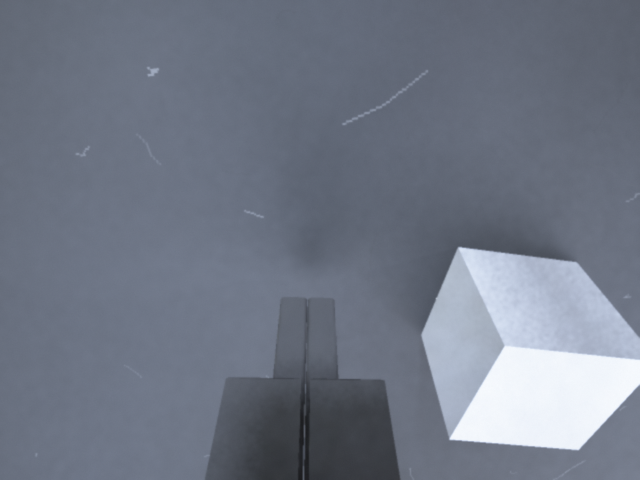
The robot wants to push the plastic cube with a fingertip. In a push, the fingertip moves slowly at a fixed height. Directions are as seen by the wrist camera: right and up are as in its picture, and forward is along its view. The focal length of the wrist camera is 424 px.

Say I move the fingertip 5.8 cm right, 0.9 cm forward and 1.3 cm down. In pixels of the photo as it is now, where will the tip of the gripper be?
(476, 342)

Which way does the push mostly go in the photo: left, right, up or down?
right

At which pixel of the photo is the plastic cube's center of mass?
(516, 345)

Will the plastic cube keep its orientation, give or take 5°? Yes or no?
No

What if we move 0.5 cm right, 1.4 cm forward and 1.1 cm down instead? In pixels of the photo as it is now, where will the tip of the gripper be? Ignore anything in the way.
(322, 333)

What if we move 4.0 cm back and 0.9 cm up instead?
(302, 300)
